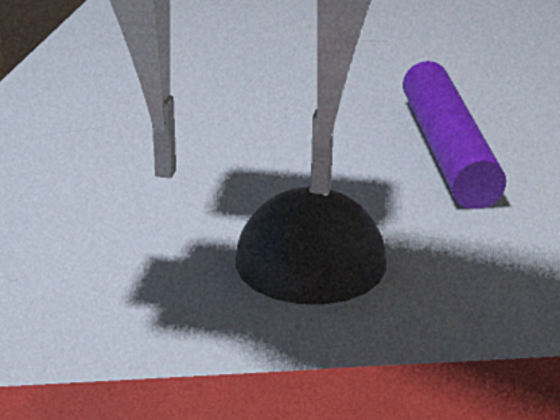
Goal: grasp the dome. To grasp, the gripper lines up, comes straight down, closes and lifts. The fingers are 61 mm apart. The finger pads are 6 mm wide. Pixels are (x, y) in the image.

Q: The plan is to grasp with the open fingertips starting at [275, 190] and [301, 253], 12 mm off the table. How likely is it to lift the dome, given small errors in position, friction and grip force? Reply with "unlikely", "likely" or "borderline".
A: unlikely
